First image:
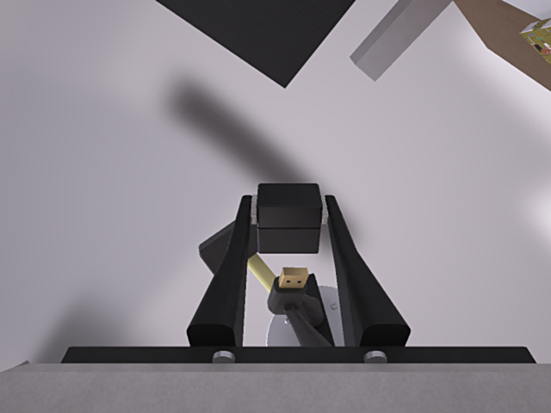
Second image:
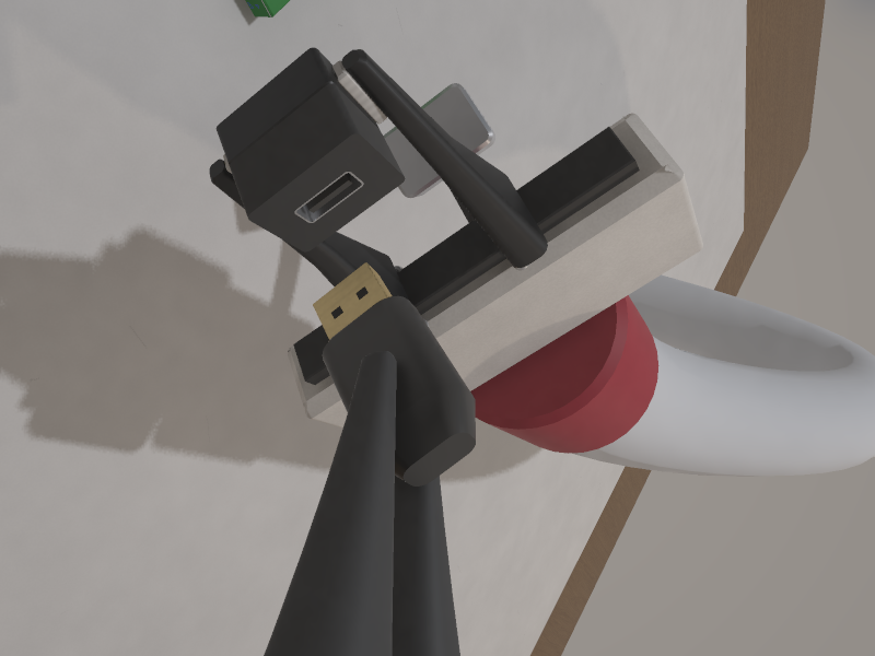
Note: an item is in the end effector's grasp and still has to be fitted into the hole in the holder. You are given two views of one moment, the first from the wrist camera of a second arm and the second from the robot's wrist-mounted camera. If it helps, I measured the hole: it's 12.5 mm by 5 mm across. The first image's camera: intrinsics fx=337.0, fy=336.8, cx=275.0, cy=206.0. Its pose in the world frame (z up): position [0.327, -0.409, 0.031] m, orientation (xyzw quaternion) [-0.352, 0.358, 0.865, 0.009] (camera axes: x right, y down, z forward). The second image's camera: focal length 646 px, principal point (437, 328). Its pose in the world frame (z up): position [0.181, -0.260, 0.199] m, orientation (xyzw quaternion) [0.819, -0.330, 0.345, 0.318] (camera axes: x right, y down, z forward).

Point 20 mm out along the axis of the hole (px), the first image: (286, 273)
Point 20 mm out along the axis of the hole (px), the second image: (366, 282)
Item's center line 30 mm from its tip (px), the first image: (283, 301)
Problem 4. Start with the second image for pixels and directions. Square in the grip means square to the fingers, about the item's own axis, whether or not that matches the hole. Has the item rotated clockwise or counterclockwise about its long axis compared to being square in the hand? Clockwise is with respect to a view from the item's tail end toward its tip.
Counterclockwise
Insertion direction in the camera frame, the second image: [-0.39, -0.81, 0.44]
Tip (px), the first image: (295, 271)
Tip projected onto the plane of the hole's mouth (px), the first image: (297, 240)
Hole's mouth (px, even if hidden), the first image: (287, 240)
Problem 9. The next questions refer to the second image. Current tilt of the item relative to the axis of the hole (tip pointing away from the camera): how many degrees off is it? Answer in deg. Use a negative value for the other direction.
15
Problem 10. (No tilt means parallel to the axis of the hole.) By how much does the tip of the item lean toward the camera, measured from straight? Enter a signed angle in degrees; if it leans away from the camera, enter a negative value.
-15°
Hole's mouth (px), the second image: (329, 197)
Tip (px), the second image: (345, 289)
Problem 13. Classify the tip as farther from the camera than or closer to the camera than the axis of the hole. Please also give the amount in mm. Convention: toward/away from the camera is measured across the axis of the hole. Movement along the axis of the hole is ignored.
Farther, 1.9 mm
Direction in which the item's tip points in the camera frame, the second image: [-0.42, -0.64, 0.65]
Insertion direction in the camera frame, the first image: [0.00, -0.83, -0.56]
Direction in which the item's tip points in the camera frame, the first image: [0.17, -0.68, -0.71]
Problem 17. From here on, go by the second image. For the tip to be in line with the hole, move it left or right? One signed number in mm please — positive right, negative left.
3.7
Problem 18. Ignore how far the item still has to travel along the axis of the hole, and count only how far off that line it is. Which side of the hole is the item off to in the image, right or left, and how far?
Left, 3.7 mm
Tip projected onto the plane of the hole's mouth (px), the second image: (313, 211)
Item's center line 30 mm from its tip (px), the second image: (414, 413)
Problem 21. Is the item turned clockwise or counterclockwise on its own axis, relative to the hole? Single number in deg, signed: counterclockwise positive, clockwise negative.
-6
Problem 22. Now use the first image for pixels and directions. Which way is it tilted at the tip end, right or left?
right
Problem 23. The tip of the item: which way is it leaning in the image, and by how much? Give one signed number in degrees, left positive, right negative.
-11°
